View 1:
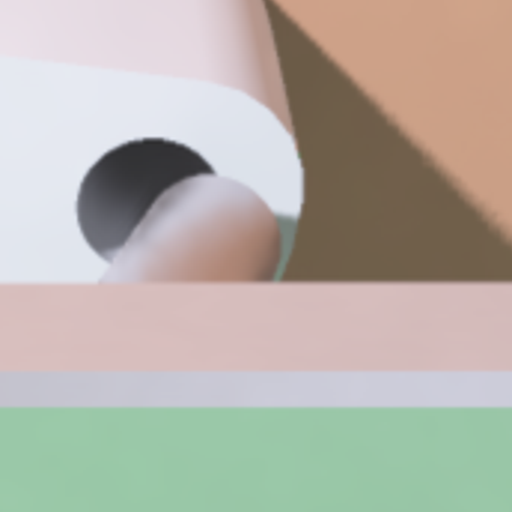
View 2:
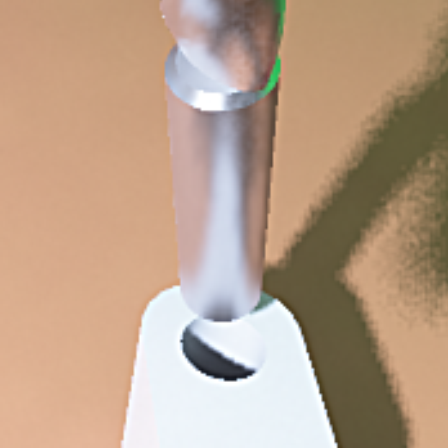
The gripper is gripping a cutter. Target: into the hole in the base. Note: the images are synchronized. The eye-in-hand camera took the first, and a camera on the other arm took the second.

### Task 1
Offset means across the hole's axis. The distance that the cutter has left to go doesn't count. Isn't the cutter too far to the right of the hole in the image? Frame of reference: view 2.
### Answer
No

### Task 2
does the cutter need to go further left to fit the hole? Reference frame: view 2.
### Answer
no

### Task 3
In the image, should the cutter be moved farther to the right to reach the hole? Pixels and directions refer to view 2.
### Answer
Yes

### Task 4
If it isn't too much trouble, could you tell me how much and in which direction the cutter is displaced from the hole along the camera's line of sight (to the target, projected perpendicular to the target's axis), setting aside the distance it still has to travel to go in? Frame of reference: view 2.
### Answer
4.4 mm away from the camera

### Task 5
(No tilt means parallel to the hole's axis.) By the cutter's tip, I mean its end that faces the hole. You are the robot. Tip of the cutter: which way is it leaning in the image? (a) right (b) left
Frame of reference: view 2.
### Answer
a

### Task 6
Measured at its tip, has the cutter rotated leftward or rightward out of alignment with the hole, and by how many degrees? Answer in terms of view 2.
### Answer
Rightward, 6°

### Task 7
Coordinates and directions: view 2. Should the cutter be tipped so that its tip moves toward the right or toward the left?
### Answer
Its tip should move toward the left.

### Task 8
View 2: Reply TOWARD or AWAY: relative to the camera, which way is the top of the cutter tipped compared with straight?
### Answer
TOWARD
